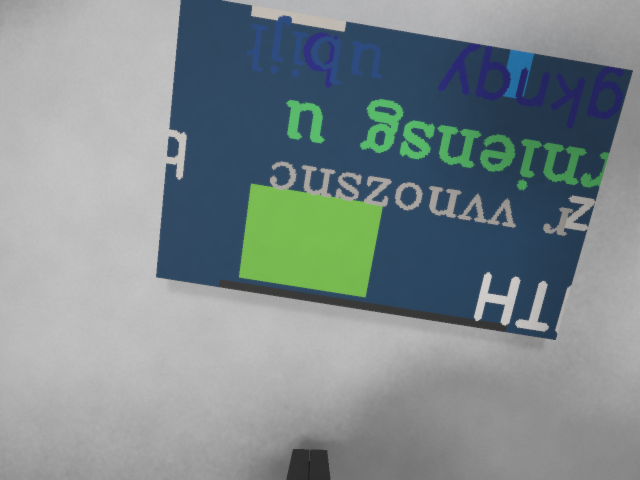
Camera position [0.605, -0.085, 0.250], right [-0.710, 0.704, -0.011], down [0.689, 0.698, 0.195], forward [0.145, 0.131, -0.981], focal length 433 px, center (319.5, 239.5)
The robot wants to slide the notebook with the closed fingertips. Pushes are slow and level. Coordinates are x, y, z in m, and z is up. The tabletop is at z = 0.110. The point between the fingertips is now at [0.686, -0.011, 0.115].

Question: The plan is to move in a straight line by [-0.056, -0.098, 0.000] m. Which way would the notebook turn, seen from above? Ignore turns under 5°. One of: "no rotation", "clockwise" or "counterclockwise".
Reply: clockwise

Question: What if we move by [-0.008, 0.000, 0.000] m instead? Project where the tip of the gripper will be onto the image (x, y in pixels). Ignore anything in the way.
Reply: [325, 452]
